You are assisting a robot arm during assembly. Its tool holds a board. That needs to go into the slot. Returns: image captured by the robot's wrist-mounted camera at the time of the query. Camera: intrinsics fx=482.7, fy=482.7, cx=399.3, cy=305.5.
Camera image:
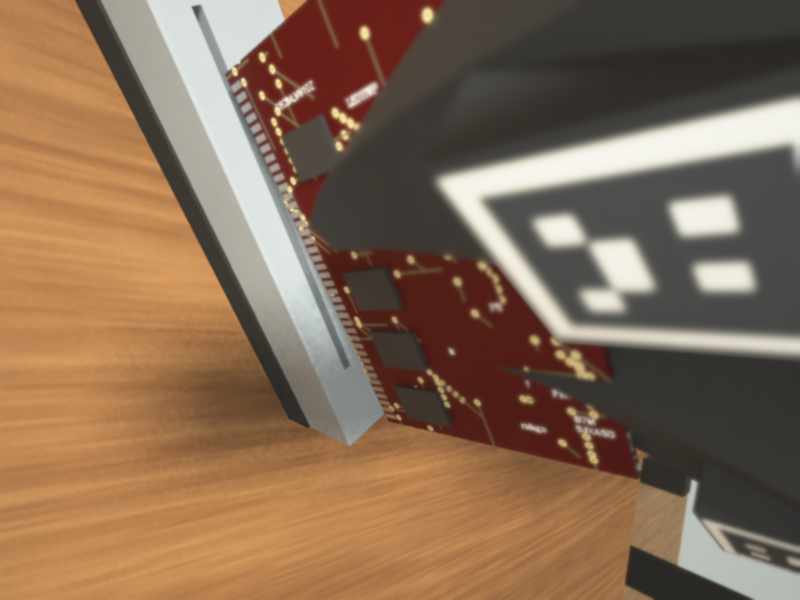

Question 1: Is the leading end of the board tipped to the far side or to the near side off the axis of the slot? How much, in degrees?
Far side, 2°
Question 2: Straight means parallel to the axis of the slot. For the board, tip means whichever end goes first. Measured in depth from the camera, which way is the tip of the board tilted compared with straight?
Away from the camera
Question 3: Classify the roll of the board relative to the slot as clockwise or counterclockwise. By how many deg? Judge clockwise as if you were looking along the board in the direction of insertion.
Clockwise, 1°
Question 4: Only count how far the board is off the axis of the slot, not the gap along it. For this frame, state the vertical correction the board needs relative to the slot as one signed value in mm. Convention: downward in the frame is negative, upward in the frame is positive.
+11.0 mm
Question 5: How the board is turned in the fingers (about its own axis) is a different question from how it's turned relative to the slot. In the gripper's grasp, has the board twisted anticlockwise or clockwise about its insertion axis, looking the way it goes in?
Clockwise
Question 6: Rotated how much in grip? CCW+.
-28°
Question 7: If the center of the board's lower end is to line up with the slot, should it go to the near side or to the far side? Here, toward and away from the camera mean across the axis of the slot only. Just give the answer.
Near side
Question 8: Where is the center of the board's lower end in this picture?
[319, 268]
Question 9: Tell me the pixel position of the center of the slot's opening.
[284, 216]
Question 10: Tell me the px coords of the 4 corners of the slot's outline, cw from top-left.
[194, 15], [204, 13], [348, 360], [342, 365]
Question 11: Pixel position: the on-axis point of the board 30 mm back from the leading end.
[415, 254]
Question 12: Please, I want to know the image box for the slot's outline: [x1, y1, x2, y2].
[194, 13, 348, 365]
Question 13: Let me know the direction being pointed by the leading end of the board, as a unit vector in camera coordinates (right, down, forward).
[-0.68, 0.02, 0.73]
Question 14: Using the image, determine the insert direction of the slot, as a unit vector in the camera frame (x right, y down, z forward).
[-0.70, -0.11, 0.70]
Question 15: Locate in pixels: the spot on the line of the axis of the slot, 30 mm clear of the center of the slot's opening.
[374, 213]
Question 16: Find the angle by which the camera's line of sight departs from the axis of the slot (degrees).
32°
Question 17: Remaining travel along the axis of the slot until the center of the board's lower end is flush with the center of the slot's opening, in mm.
7.7 mm
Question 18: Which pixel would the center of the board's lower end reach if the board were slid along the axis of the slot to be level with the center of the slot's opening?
[299, 266]
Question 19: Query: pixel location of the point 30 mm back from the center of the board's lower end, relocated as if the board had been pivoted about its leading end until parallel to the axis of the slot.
[419, 277]
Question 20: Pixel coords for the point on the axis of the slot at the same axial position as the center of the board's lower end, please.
[303, 215]
